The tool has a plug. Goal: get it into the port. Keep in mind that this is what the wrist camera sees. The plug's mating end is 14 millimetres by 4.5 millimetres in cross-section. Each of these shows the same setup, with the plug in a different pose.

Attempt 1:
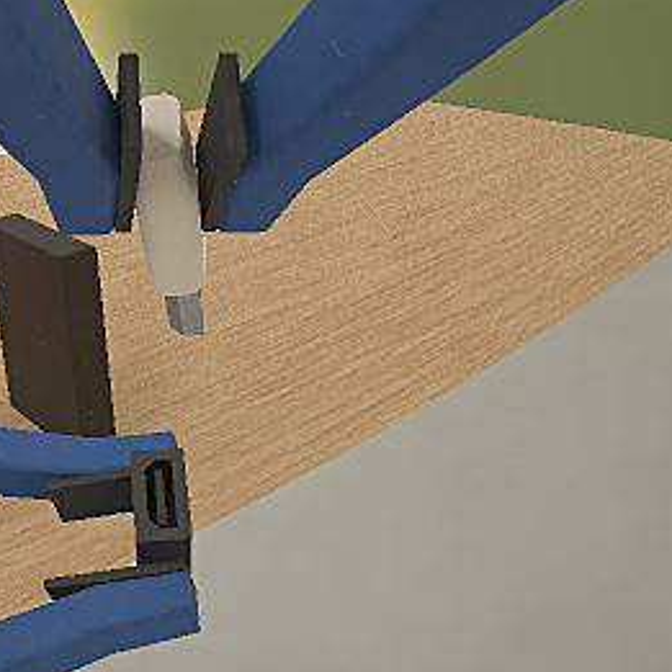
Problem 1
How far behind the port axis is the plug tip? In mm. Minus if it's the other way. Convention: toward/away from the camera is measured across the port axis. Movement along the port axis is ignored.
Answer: +3
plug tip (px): x=185, y=300
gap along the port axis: 42 mm

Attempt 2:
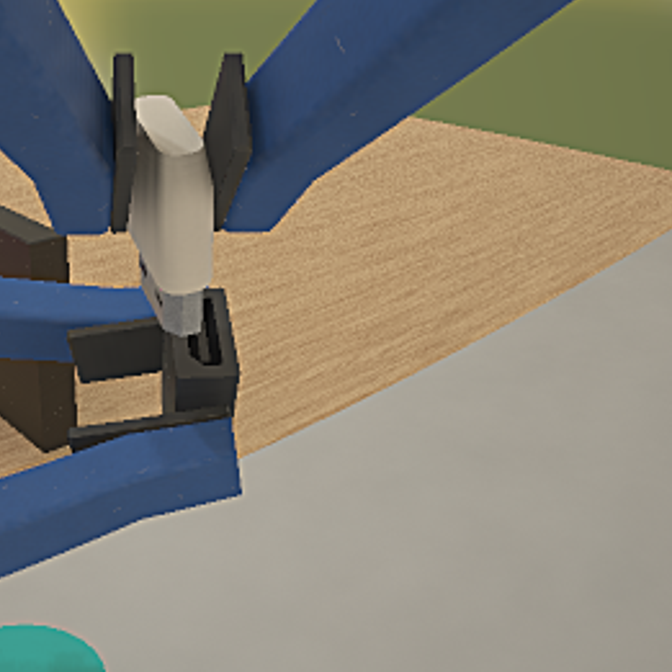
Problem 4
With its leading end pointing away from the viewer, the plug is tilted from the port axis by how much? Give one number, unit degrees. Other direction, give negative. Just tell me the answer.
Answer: -1
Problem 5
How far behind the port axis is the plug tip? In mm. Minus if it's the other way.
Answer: -6
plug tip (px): x=167, y=303
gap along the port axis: 11 mm

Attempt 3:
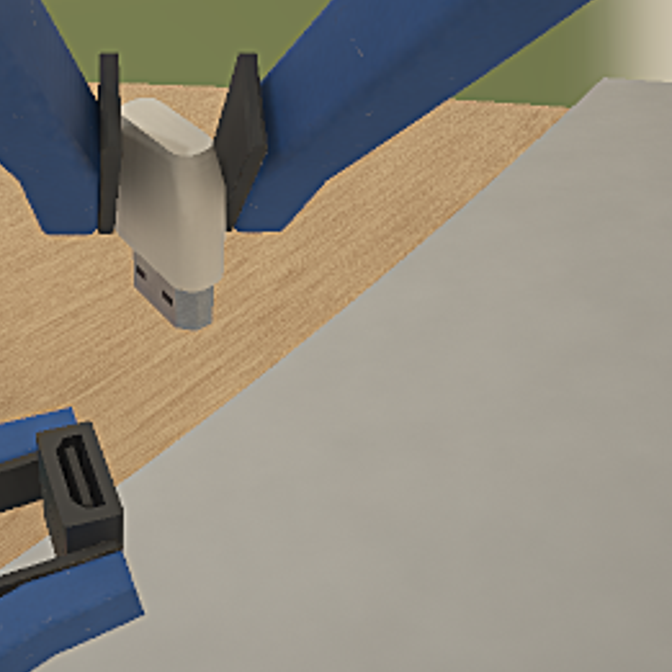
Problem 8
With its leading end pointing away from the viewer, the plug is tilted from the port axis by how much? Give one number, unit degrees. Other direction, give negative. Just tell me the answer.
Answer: 0
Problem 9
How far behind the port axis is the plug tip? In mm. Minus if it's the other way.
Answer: +8
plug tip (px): x=168, y=301
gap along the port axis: 29 mm

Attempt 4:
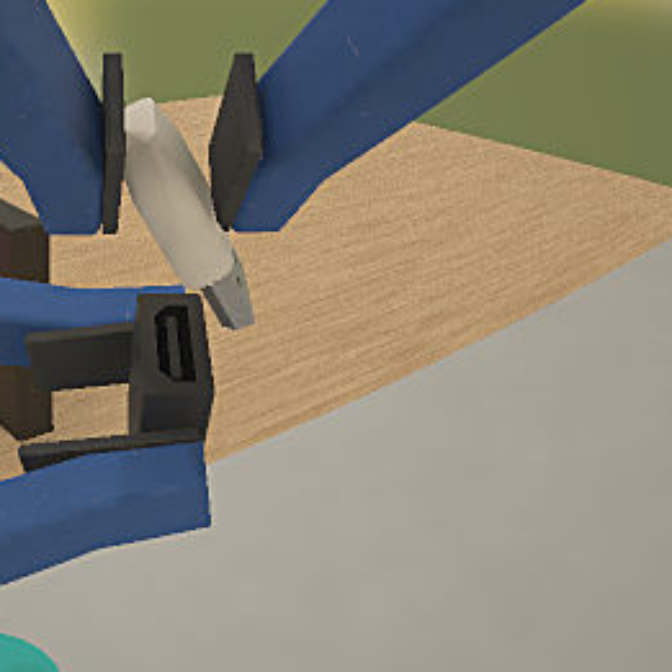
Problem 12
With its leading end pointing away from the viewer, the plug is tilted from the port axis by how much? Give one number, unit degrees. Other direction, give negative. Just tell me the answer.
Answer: -4
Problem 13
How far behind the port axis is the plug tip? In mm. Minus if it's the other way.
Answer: +5
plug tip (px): x=234, y=300
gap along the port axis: 5 mm

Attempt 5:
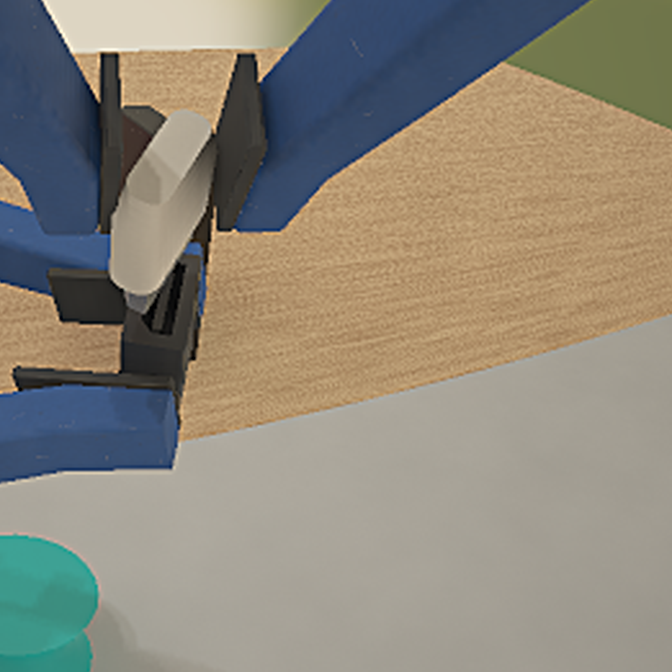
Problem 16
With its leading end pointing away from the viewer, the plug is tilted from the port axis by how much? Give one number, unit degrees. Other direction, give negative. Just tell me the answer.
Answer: +16
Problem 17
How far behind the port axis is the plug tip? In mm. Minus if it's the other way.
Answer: 0
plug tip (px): x=154, y=269
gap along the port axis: 5 mm

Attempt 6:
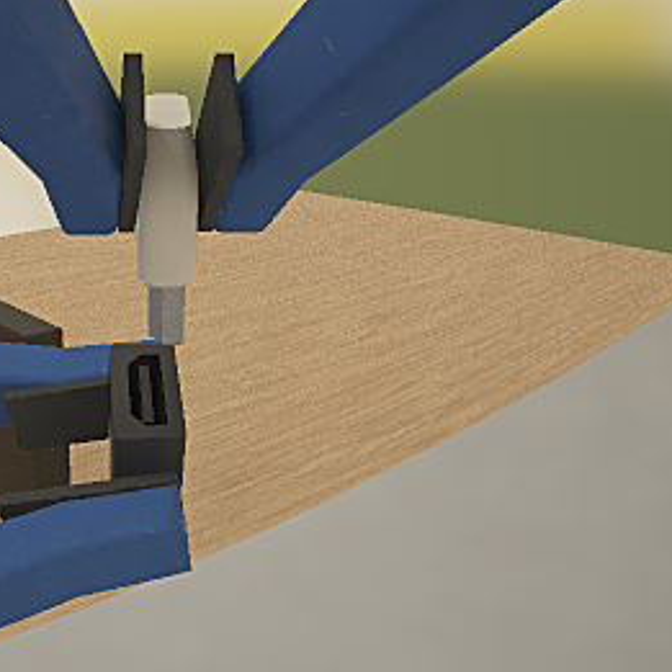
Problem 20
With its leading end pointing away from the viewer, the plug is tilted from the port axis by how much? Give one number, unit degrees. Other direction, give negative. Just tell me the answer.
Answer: -8
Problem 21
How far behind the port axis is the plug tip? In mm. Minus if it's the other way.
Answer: +4
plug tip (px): x=164, y=317
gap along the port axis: 9 mm

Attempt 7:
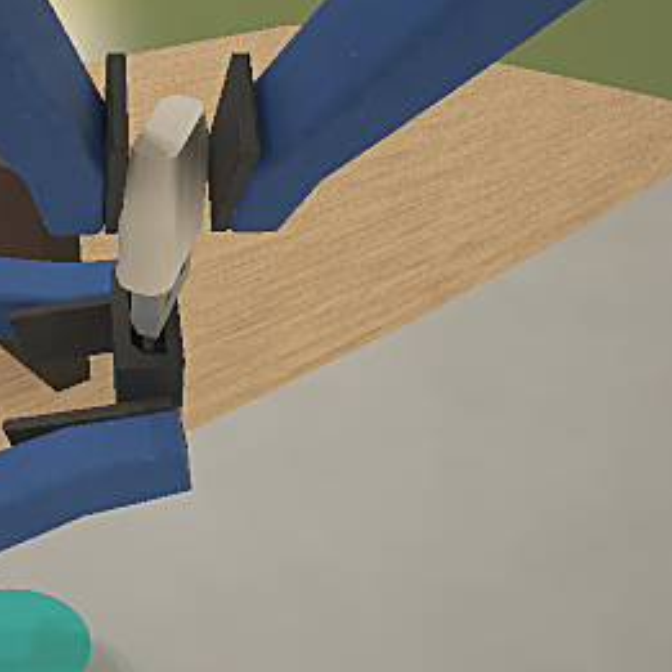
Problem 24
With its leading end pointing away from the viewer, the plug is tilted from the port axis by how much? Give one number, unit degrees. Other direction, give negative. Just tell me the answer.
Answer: -3
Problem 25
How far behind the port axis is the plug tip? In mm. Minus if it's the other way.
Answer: +1
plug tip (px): x=158, y=301
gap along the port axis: 2 mm

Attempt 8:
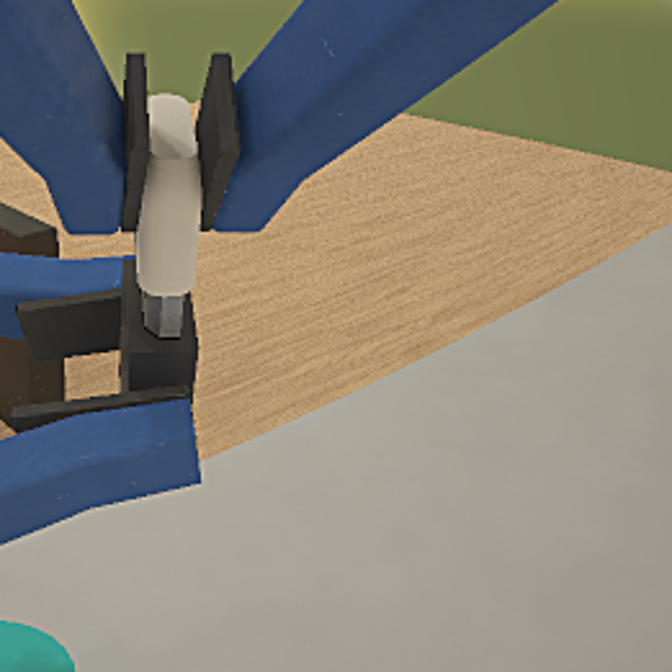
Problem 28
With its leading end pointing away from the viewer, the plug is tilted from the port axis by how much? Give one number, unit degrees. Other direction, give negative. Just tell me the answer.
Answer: 0
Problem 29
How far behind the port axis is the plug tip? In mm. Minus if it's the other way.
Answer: 0
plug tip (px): x=158, y=302
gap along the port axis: 0 mm
